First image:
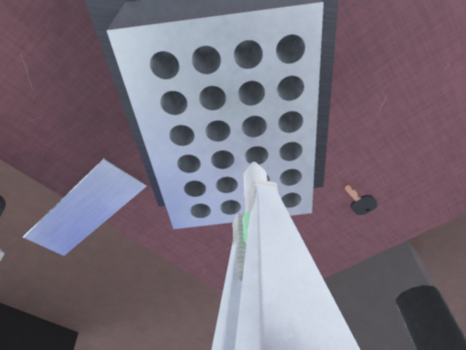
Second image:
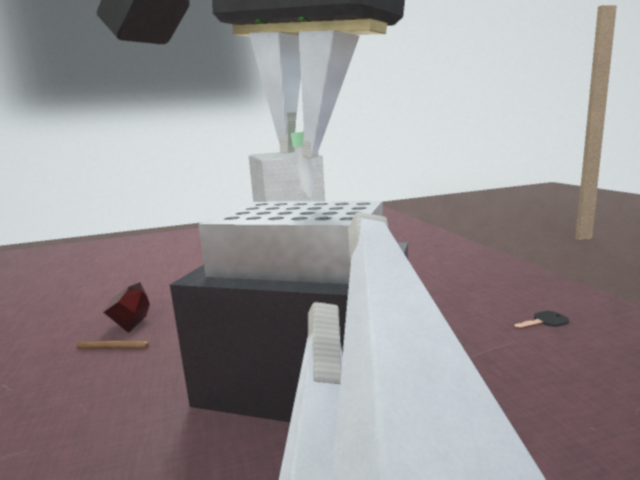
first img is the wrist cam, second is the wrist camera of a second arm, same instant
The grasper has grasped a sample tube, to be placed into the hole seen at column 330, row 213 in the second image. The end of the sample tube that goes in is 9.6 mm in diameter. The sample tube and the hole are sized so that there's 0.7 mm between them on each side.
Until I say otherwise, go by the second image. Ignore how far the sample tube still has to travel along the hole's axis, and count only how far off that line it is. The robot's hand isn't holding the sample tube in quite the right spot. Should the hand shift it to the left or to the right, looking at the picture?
It should shift it to the right.

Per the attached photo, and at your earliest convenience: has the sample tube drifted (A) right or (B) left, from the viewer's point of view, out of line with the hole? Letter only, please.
B

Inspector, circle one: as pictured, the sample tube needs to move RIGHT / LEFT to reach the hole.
Right

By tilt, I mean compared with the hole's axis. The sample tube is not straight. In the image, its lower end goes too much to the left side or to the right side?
right

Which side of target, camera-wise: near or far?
Far.

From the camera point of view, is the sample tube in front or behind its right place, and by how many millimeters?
Behind, 18.6 mm
